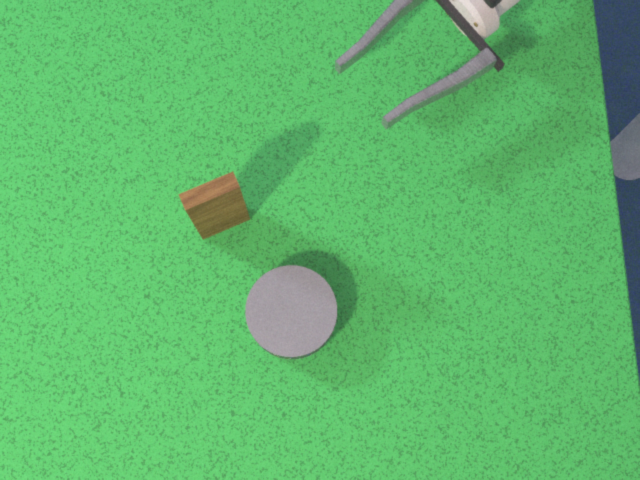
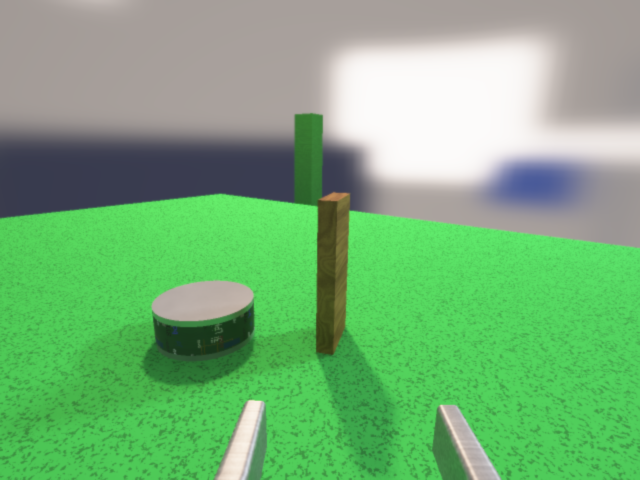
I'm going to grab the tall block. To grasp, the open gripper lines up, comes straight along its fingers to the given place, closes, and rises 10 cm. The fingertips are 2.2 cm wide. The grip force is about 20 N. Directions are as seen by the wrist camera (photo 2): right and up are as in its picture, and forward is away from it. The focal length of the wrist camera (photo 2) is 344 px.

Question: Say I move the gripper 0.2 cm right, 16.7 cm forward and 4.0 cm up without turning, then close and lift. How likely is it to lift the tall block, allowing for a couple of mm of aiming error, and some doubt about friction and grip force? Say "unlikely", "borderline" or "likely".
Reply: likely

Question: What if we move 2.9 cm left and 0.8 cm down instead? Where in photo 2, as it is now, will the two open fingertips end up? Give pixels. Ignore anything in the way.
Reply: [188, 448] and [356, 452]

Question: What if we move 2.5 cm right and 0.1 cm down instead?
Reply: [333, 429] and [501, 433]

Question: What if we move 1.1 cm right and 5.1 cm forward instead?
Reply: [302, 372] and [422, 375]

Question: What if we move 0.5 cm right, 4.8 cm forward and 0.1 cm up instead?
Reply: [291, 373] and [413, 375]

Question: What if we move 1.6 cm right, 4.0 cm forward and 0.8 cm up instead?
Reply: [312, 364] and [440, 367]

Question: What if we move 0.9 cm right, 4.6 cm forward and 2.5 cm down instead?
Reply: [298, 425] and [421, 428]

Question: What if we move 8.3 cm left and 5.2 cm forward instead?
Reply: [123, 372] and [241, 374]
